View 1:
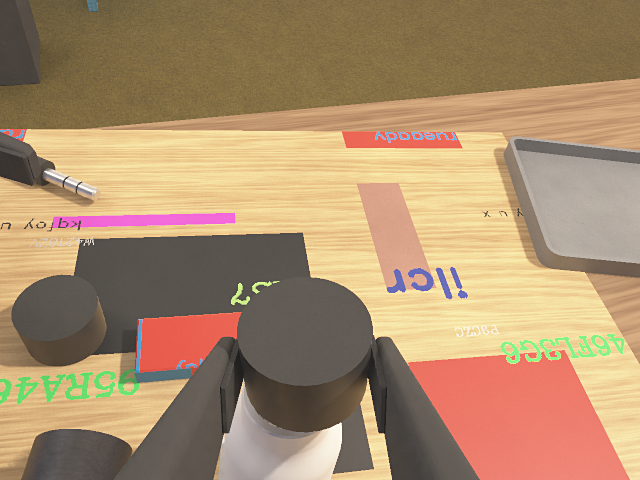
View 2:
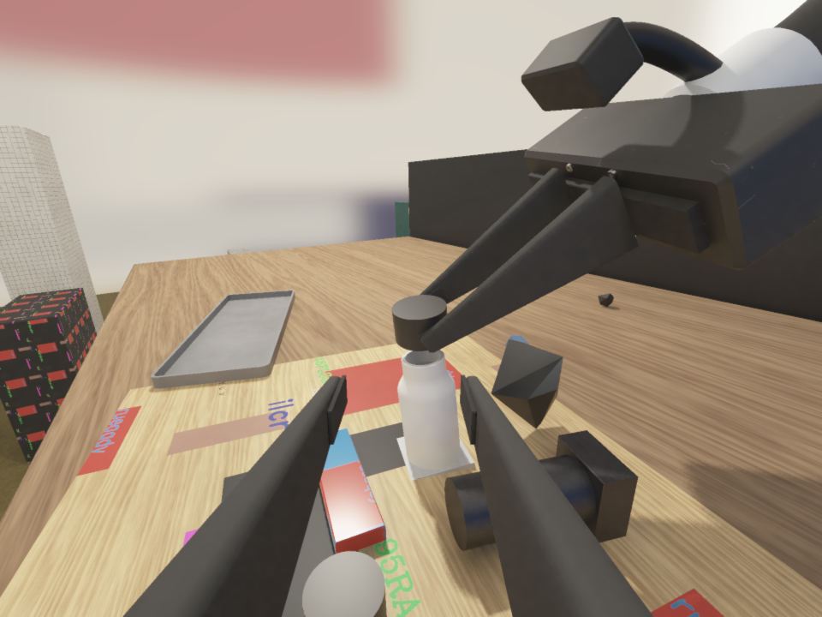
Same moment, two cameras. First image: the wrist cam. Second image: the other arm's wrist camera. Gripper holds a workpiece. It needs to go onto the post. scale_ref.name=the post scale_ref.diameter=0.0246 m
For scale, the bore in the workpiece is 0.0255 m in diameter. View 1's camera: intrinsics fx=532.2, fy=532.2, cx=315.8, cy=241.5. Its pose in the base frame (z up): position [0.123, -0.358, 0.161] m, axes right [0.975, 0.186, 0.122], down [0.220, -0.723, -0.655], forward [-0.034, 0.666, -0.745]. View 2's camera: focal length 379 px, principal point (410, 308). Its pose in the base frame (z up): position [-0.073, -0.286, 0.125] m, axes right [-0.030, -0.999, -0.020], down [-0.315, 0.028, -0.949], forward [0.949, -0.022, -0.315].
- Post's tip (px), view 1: (289, 392)
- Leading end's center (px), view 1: (306, 375)
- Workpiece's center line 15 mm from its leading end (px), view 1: (305, 337)
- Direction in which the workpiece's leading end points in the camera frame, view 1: [0.00, 0.73, 0.68]
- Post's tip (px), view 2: (422, 356)
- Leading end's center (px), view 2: (421, 337)
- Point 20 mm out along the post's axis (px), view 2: (419, 323)
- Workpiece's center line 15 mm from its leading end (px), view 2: (419, 313)
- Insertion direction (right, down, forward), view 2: [0.11, 0.94, 0.34]
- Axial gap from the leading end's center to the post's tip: 10 mm
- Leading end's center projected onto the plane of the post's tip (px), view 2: (423, 353)
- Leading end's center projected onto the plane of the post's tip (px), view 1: (301, 397)
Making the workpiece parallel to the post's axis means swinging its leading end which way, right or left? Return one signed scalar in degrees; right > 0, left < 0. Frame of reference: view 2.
+1
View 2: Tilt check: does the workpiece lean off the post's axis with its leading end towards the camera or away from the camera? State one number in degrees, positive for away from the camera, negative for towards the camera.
+7
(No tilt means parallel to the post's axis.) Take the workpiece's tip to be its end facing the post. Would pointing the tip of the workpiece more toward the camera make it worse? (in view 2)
No
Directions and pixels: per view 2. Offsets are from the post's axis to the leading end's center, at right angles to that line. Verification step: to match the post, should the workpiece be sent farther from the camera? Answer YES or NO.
NO
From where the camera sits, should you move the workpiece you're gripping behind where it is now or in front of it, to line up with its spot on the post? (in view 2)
In front
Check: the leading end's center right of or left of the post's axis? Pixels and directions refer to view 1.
Right
